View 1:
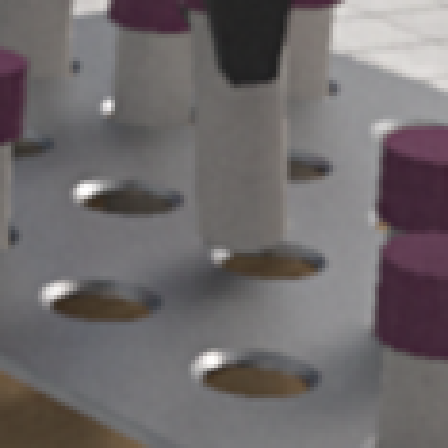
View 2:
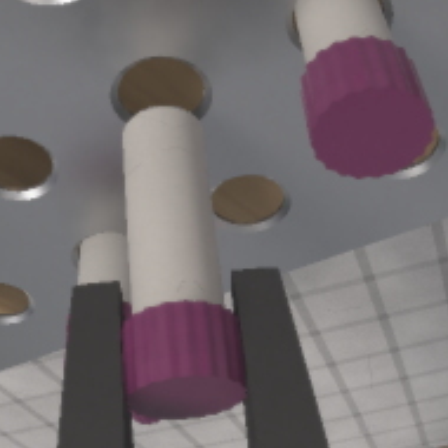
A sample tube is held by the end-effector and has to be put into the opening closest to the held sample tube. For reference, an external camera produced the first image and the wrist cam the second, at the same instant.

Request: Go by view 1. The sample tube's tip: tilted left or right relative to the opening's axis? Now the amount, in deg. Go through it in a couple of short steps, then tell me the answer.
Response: Tip at (242, 236)
20 mm back along its center line: (239, 102)
If it were straight, that would be at (252, 98)
The difference has a component of 13.1 px left
At about 7.32 px/mm, that's 13.1 / 7.32 = 1.8 mm
Its tail end leans asin(1.8 / 20) = 5° that way, so its tip points right
Answer: 5° right

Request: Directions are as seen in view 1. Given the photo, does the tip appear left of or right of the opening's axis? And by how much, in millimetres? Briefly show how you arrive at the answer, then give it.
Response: Tip at (242, 236), opening at (269, 259)
Gap along the axis ≈ 3.5 mm
Pushed straight in, it lands at (241, 259)
Its miss has a component of 28.5 px left
Scale that way ≈ 7.19 px/mm
Offset = 28.5 / 7.19 = 4.0 mm
Answer: 4.0 mm left

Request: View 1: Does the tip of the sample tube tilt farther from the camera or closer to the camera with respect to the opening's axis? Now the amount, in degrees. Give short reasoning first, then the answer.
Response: Tip at (242, 236)
20 mm back along its center line: (239, 102)
If it were straight, that would be at (252, 98)
The difference has a component of 3.6 px closer to the camera
At about 2.11 px/mm, that's 3.6 / 2.11 = 1.7 mm
Its tail end leans asin(1.7 / 20) = 5° that way, so its tip points farther from the camera
Answer: 5° farther
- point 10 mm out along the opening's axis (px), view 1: (274, 191)
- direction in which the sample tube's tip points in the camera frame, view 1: [0.03, 0.93, 0.36]
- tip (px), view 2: (162, 129)
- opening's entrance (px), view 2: (161, 96)
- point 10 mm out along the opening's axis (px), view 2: (161, 139)
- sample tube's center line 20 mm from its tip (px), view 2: (171, 233)
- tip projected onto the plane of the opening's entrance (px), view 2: (162, 115)
